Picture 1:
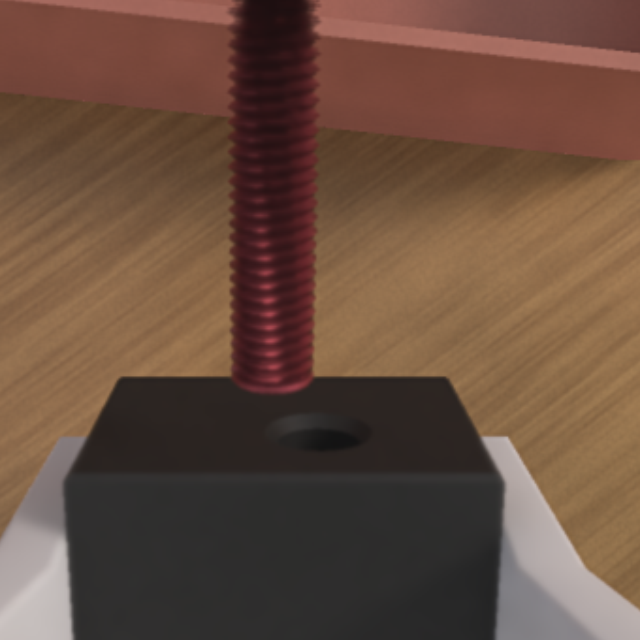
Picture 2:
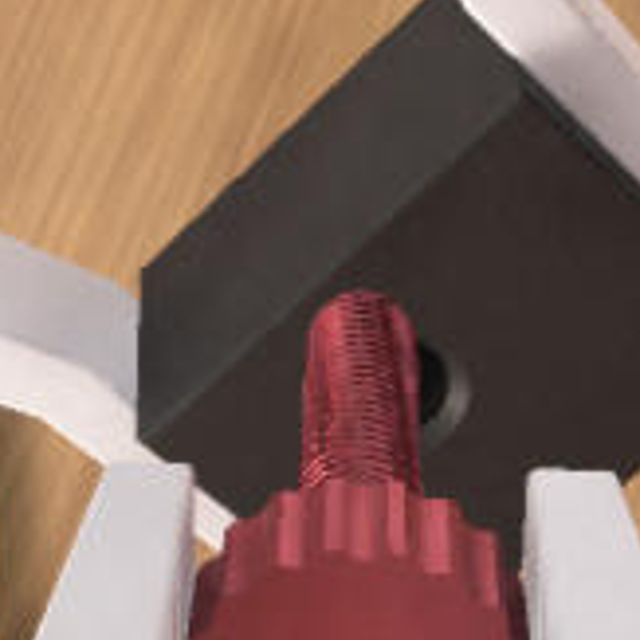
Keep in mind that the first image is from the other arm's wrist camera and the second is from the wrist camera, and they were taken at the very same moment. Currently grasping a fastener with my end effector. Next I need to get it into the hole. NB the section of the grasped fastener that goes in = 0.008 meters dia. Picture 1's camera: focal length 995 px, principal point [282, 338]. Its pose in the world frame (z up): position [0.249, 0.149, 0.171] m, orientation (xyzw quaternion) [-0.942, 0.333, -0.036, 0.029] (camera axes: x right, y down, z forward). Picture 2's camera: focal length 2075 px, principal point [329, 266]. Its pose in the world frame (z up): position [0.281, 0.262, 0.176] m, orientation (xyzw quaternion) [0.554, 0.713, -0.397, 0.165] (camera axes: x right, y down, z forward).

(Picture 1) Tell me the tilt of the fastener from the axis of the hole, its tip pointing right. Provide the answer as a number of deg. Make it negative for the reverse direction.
-1
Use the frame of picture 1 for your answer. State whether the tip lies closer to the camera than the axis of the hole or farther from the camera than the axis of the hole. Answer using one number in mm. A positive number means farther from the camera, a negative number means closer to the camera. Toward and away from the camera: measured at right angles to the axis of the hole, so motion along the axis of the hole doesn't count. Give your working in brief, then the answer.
Picture 1: tip at [272, 377], hole at [318, 431]
Picture 2: tip at [362, 338], hole at [396, 395]
Let g be the gap along the axis, d the offset away from picture 1's camera, and s the offset to the right in picture 1
s ≈ -4.7 mm
In picture 1 it looks 5.0 mm out along the axis: 0.94 g + 0.35 d + 0.01 s = 5.0
In picture 2 it looks -1.7 mm across the axis (right is positive): 0.56 d - 0.83 s = -1.7
Solving: g = 9.1 mm, d = -10.0 mm
=> -10.0
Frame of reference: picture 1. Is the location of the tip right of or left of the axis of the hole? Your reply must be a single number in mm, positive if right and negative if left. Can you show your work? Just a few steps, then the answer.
Tip at [272, 377], hole at [318, 431]
Gap along the axis ≈ 9.1 mm
Pushed straight in, it lands at [272, 466]
Its miss has a component of 46.0 px left
Scale that way ≈ 9.8 px/mm
Offset = 46.0 / 9.8 = 4.7 mm
=> -4.7
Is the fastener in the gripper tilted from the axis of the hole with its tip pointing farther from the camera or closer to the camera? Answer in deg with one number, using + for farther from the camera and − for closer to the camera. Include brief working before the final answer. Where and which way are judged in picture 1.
If it were straight, the fastener would be seen about 73° from end-on
It's seen about 66° from end-on
Its rear end leans 73 - 66 = 7° closer to the camera, so its tip points farther from the camera
=> 7
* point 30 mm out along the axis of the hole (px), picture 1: [321, 146]
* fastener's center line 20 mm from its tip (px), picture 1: [273, 168]
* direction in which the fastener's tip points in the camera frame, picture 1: [-0.01, 0.93, 0.37]
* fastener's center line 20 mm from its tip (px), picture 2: [360, 469]
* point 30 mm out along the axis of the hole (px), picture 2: [440, 626]
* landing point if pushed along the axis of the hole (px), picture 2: [352, 281]
